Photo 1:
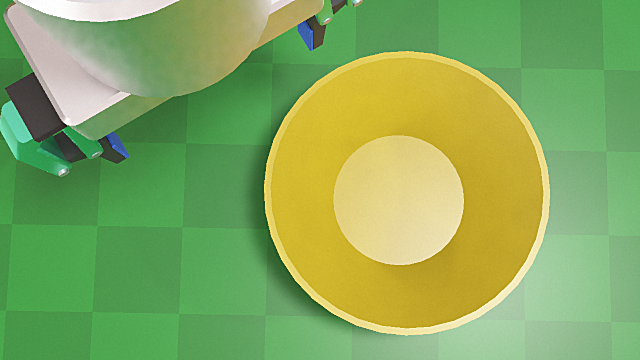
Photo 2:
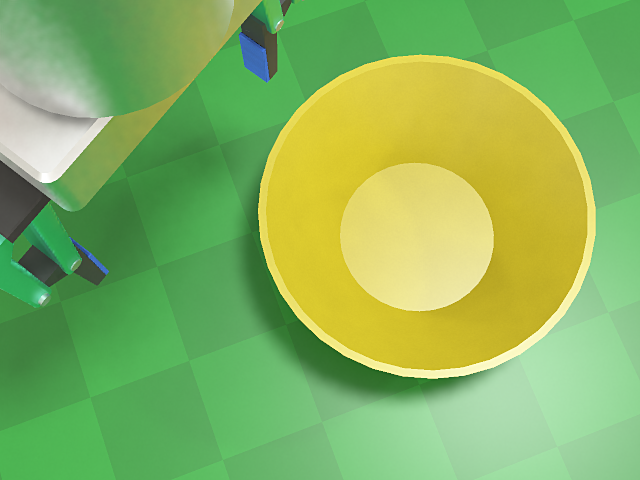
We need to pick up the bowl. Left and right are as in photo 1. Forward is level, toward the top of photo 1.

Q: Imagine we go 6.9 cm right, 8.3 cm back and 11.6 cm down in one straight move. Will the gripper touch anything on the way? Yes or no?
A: Yes
